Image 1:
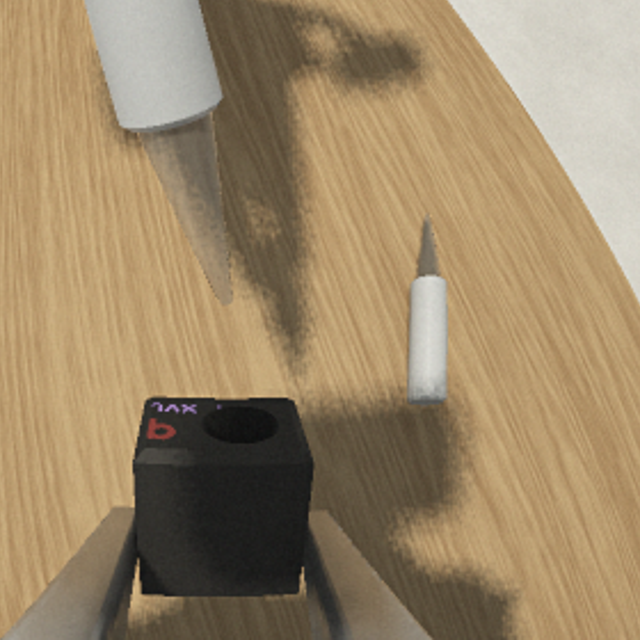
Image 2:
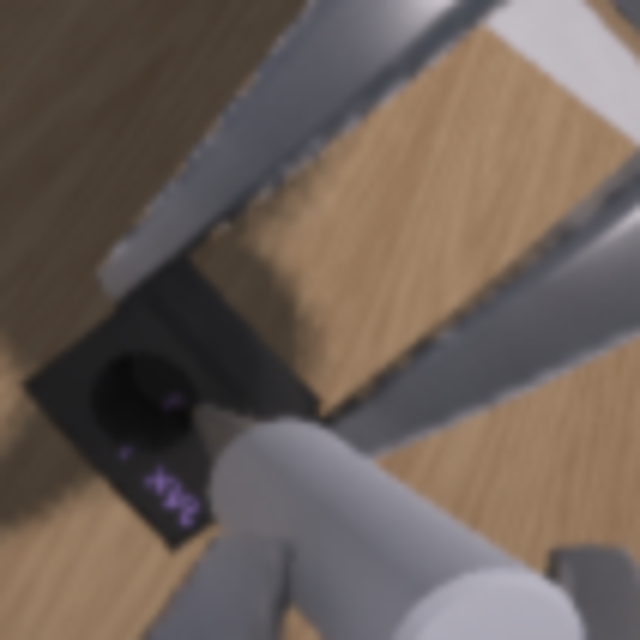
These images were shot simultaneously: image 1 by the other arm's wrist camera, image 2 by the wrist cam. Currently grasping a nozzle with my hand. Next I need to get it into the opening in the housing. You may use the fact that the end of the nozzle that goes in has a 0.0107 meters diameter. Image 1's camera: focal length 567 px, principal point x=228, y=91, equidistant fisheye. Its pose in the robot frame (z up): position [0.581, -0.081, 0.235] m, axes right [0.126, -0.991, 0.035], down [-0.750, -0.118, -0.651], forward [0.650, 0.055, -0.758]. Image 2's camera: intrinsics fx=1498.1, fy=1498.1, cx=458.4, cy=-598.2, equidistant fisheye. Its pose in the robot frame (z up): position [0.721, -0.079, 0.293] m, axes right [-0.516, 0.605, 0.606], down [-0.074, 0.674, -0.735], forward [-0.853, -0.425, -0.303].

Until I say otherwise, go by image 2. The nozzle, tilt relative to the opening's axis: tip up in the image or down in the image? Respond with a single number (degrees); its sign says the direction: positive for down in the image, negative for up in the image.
-2

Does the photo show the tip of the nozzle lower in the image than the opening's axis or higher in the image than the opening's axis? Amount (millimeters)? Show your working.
Tip at x=203, y=412, opening at x=144, y=402
Gap along the axis ≈ 29.5 mm
Pushed straight in, it lands at x=233, y=368
Its miss has a component of 39.7 px up in the image
Scale that way ≈ 7.05 px/mm
Offset = 39.7 / 7.05 = 5.6 mm
So: 5.6 mm higher
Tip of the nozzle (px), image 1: x=226, y=301
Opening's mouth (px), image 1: x=240, y=424
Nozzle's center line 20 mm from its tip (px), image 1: x=191, y=184
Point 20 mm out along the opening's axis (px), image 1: x=244, y=329
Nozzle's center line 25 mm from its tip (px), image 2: x=266, y=472
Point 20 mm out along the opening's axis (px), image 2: x=115, y=433
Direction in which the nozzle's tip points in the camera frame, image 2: [-0.39, 0.38, 0.84]
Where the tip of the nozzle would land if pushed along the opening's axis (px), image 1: x=222, y=460
